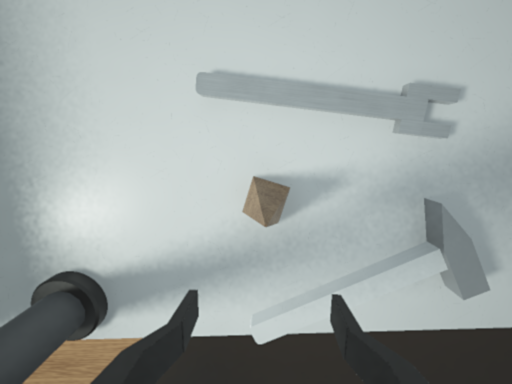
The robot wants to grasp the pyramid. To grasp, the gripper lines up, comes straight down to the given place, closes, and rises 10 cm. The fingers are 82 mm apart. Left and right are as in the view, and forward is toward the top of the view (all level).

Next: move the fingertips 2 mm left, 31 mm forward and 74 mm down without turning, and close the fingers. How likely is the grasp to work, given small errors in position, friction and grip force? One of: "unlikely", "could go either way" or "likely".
likely

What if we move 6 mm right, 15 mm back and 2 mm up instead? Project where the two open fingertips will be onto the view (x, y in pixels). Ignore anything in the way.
(208, 326) and (340, 332)

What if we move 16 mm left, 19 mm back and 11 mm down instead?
(181, 317) and (301, 322)

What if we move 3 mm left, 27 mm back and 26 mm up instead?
(181, 376) and (333, 383)

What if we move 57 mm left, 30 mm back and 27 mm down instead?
(136, 313) and (242, 317)

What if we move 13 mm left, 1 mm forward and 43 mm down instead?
(196, 267) and (299, 270)

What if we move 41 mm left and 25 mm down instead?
(152, 280) and (264, 284)

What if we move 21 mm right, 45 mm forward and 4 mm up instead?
(229, 238) and (374, 242)
